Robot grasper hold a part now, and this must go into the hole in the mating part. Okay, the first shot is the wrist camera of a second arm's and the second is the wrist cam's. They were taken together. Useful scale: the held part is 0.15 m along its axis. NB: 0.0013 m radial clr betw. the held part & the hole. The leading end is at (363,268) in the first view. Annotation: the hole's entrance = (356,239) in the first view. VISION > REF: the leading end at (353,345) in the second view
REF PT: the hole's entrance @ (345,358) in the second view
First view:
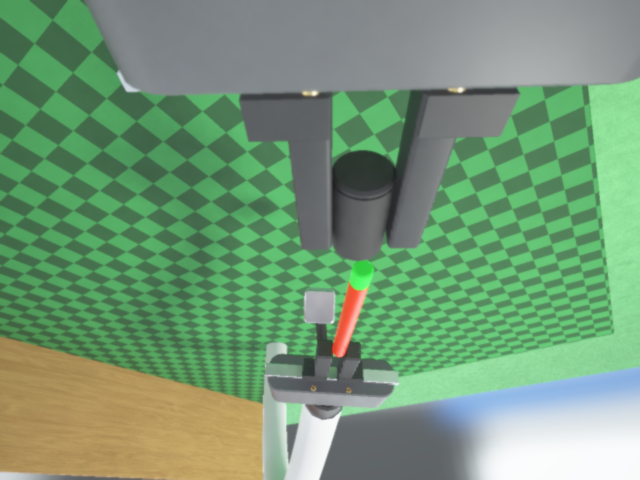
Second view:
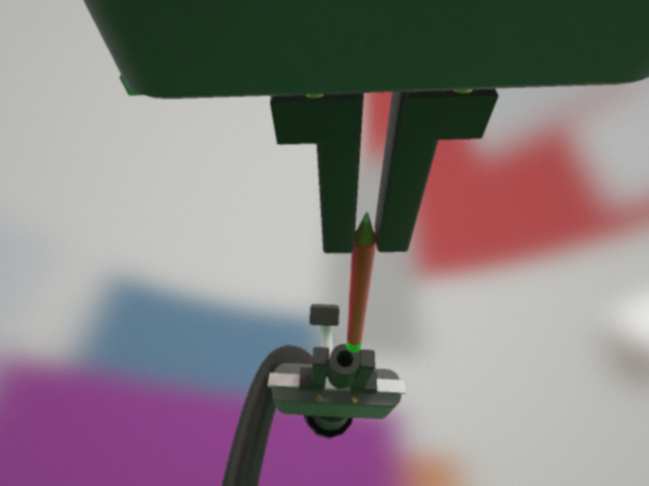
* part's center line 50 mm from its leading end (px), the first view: (351,308)
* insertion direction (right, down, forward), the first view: [-0.02, -0.57, -0.82]
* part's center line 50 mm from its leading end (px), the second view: (356,317)
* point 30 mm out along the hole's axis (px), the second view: (348,344)
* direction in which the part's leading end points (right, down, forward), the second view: [0.03, 0.58, 0.82]
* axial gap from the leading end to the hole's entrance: 21.5 mm
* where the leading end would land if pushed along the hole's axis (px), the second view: (350,355)
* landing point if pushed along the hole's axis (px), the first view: (367,244)
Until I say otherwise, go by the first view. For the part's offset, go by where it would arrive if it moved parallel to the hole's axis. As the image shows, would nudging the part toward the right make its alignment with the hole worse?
Yes
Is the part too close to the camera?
Yes.
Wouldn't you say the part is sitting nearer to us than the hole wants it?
Yes
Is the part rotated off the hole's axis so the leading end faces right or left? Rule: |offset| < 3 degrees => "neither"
right
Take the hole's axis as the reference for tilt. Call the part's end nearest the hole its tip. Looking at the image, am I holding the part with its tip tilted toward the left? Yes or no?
No
